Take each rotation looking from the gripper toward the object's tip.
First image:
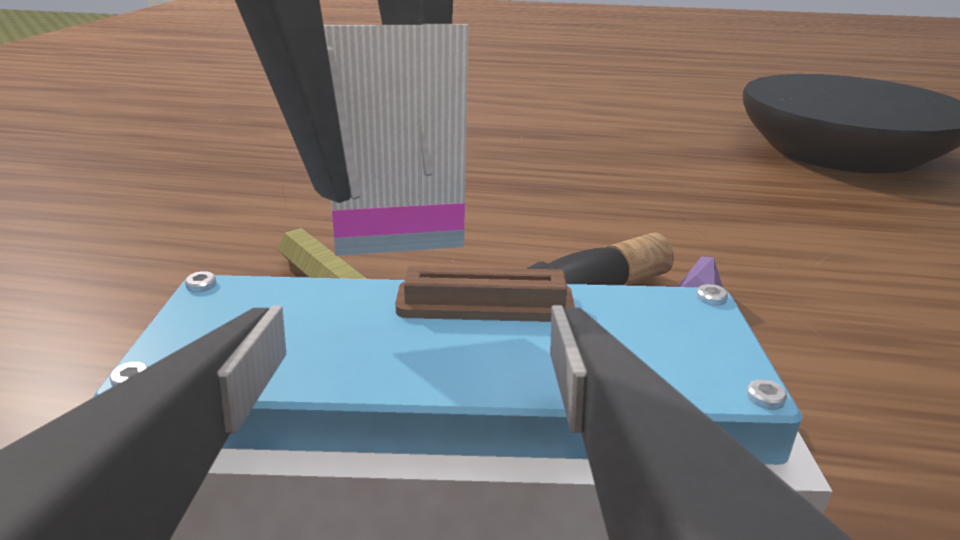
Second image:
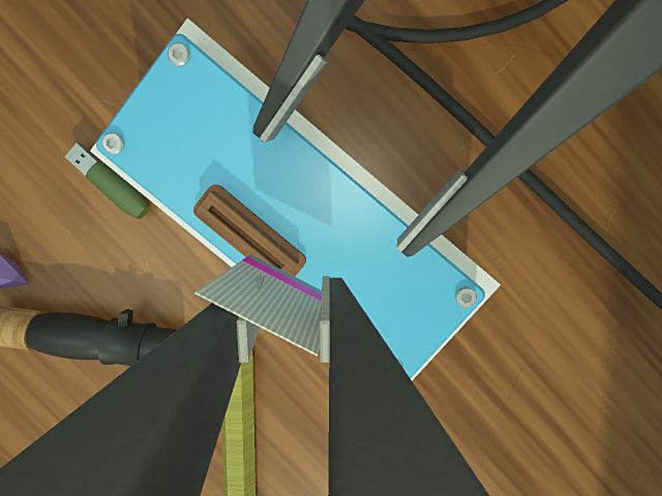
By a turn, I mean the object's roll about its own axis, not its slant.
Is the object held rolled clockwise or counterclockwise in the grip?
clockwise
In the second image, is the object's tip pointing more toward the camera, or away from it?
away
